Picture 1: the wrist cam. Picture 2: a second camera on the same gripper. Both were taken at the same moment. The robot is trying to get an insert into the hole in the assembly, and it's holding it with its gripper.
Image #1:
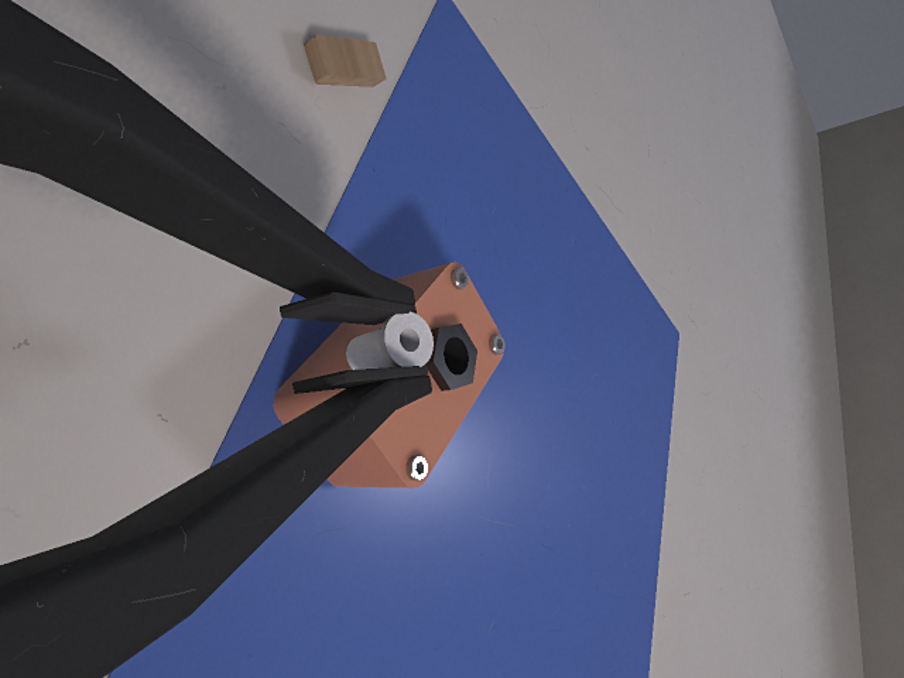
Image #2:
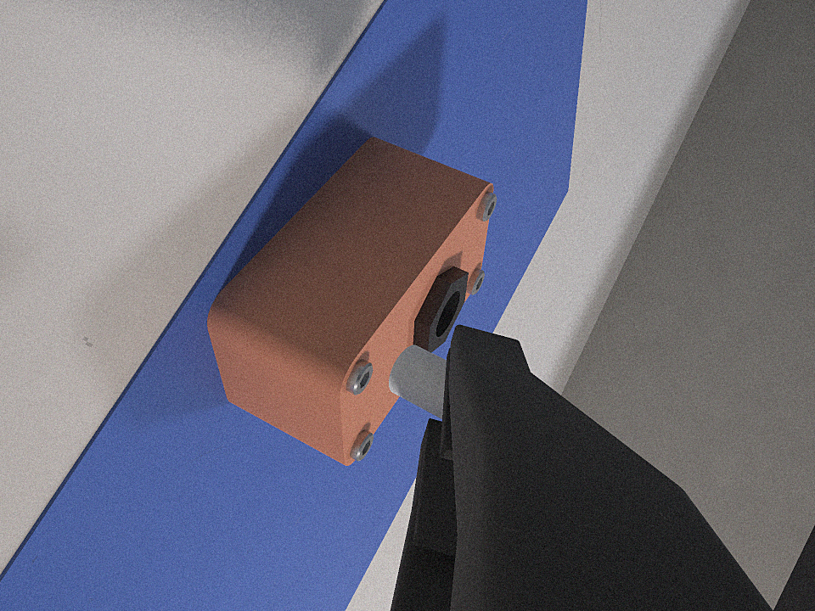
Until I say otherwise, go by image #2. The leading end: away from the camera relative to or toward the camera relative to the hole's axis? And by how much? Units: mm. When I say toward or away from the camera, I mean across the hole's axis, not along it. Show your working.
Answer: Image #2: leading end at [405, 369], hole at [448, 314]
Image #1: leading end at [363, 355], hole at [456, 355]
Let g be the gap along the axis, d the offset away from image #2's camera, and s the offset downward in image #2
s ≈ 13.2 mm
In image #2 it looks -2.8 mm out along the axis: 0.97 g + 0.24 d - 0.01 s = -2.8
In image #1 it looks -21.1 mm out along the axis: 0.78 g + 0.58 d - 0.24 s = -21.1
Solving: g = 7.3 mm, d = -40.8 mm
Final answer: toward, 40.8 mm
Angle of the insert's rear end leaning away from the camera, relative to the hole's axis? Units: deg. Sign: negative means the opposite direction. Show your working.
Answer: Leading end at [405, 369]
10 mm back along its center line: [453, 394]
If it were straight, that would be at [456, 394]
The difference has a component of 2.4 px toward the camera
At about 1.21 px/mm, that's 2.4 / 1.21 = 2.0 mm
Its rear end leans asin(2.0 / 10) = 12° that way, so its leading end points away from the camera
Final answer: -12
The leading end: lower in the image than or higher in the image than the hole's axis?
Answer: lower
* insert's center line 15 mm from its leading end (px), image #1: [399, 343]
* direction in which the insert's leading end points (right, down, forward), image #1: [-0.62, 0.19, 0.76]
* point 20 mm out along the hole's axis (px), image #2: [529, 351]
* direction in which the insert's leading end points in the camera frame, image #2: [-0.79, -0.37, 0.48]
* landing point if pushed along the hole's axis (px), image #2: [367, 350]
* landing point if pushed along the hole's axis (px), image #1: [342, 359]
